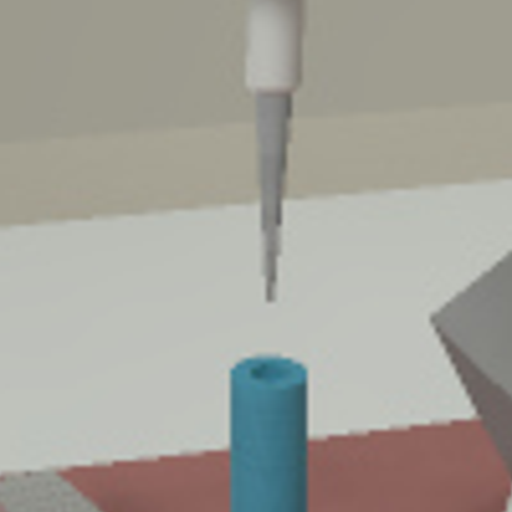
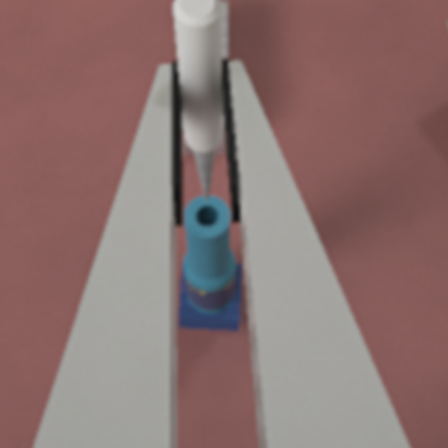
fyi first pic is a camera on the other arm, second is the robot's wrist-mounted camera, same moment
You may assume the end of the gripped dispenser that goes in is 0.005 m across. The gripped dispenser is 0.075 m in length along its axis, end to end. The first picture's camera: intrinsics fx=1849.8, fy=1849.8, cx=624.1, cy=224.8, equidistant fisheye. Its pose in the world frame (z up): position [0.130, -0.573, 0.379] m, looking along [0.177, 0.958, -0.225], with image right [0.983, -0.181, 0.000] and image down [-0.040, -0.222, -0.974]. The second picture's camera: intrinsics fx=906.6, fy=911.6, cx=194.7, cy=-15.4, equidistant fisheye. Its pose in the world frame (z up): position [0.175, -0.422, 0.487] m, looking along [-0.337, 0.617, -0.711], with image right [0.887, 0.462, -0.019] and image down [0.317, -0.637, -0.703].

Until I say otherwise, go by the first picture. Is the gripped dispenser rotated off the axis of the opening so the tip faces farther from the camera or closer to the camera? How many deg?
0 degrees
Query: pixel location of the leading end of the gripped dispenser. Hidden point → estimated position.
(270, 300)
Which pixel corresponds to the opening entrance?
(269, 372)
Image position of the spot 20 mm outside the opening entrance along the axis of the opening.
(270, 236)
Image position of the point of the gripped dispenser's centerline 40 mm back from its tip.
(276, 13)
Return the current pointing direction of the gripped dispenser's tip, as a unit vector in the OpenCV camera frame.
[-0.08, 0.94, 0.34]
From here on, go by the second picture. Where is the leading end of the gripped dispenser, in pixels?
(206, 197)
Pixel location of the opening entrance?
(207, 216)
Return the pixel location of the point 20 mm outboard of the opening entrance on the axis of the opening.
(205, 181)
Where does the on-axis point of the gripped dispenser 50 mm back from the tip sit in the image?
(201, 85)
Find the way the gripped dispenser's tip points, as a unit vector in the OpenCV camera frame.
[0.03, 0.59, 0.81]
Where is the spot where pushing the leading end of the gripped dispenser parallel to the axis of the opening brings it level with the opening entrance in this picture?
(207, 215)
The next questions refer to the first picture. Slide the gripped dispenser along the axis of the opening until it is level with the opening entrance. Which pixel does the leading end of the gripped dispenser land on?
(269, 371)
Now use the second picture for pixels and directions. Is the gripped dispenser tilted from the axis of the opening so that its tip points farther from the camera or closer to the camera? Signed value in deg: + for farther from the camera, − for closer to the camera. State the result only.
0
